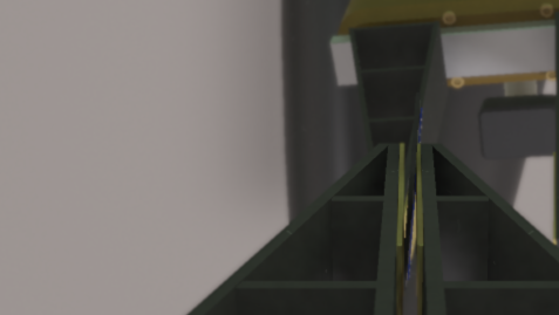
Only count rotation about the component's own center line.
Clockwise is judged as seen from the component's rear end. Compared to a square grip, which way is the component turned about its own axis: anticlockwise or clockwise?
Clockwise
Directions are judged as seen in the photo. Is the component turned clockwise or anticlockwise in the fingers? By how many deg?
Clockwise, 4.5 degrees
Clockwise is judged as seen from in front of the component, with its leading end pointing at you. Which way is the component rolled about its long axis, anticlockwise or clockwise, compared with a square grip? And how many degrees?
Anticlockwise, 4.5 degrees
